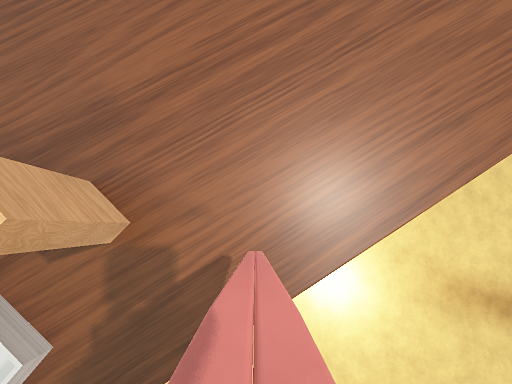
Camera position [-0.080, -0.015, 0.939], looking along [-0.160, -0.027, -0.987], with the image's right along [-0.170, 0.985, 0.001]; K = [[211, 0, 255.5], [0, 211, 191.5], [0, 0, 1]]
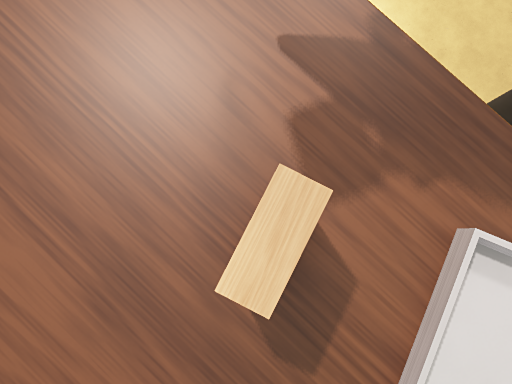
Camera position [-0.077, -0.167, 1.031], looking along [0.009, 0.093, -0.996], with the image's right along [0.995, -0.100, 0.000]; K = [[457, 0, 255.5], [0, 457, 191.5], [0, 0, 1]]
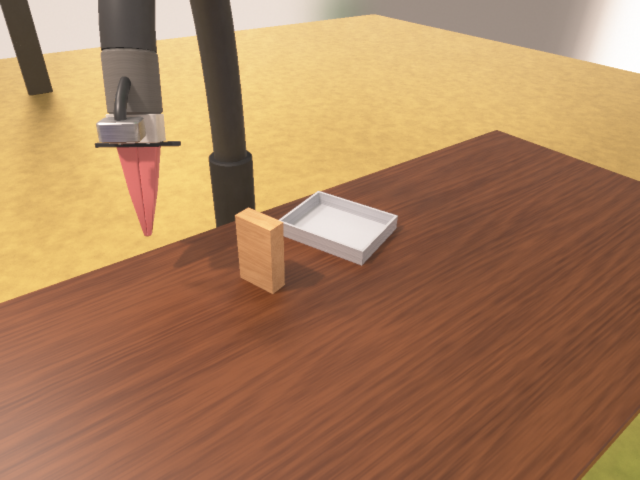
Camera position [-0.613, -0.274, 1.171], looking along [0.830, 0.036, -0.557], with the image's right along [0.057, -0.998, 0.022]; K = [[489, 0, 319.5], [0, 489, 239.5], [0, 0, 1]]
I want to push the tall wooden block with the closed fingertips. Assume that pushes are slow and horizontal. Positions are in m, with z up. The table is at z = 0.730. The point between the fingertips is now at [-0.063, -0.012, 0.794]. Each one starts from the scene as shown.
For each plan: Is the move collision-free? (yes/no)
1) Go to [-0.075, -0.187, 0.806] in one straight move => no
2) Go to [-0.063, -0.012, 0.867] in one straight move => yes
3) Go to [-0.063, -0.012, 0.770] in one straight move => yes
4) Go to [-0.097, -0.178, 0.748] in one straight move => no
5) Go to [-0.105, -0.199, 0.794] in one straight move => no
